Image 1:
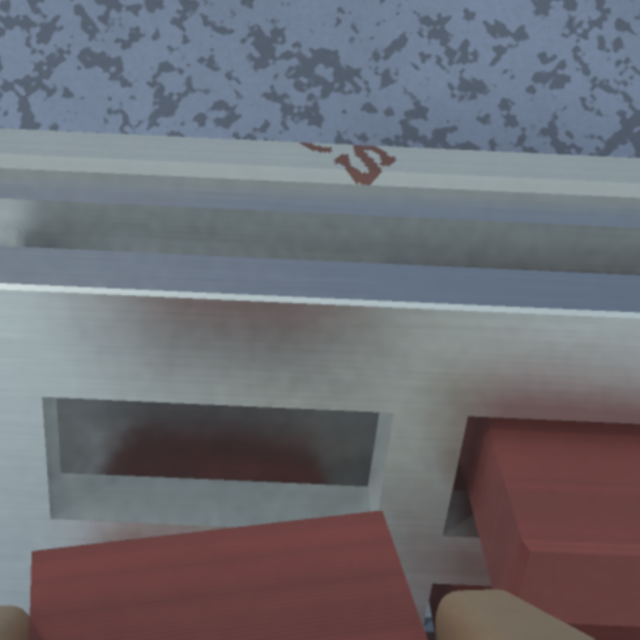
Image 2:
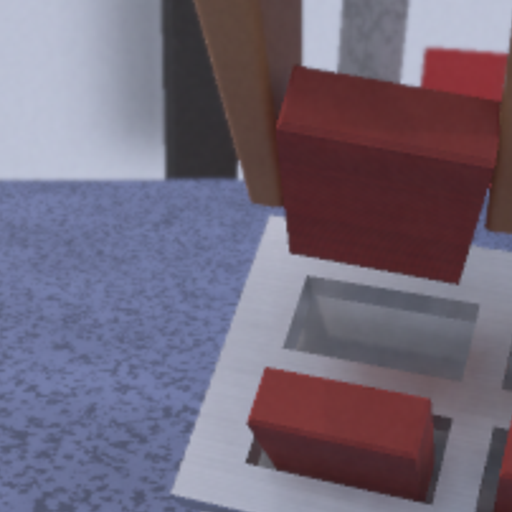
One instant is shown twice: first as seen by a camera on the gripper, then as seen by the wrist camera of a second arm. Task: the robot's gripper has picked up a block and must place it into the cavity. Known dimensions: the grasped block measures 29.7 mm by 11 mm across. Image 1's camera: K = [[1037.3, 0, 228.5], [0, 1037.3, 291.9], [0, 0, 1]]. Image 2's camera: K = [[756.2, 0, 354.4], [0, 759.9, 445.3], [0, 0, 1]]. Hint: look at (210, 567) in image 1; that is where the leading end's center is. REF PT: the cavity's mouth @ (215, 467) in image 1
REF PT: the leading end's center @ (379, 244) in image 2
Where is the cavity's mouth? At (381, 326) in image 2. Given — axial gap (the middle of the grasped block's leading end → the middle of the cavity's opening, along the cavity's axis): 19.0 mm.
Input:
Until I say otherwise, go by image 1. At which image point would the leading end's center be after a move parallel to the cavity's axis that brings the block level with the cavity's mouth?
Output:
(217, 427)
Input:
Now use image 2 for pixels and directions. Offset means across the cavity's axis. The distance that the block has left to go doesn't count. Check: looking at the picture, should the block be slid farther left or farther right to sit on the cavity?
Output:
Farther left
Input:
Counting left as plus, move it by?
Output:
2.1 mm
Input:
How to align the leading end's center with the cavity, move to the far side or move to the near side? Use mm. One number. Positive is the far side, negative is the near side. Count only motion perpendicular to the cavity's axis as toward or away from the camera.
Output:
-5.1
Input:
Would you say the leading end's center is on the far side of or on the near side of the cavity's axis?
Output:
Far side
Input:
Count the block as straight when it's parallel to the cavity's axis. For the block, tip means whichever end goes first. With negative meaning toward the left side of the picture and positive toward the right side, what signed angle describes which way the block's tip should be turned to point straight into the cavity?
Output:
+8°
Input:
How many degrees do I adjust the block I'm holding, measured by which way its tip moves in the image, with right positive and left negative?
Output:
8°
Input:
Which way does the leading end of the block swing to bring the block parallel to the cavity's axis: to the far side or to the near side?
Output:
Near side
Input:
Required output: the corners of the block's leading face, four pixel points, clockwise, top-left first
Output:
(306, 207), (462, 235), (454, 282), (294, 253)
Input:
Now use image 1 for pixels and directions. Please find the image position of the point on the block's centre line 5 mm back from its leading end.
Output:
(217, 613)
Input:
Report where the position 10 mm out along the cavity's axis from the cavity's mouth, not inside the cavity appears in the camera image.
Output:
(212, 537)
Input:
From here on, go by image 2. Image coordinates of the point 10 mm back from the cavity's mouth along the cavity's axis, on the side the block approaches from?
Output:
(376, 298)
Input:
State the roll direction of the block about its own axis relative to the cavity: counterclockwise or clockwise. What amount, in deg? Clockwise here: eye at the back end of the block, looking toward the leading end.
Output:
Counterclockwise, 4 deg
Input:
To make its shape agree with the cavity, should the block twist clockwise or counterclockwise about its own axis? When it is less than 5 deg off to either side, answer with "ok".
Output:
ok
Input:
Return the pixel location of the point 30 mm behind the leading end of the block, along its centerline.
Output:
(391, 122)
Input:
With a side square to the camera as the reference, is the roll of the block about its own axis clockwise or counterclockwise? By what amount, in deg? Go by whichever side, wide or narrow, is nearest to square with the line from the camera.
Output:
Clockwise, 6 deg
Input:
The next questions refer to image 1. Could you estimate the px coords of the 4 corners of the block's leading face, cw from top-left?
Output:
(42, 549), (371, 511), (365, 584), (55, 622)
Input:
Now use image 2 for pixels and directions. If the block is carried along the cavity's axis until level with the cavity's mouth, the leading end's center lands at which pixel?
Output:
(387, 302)
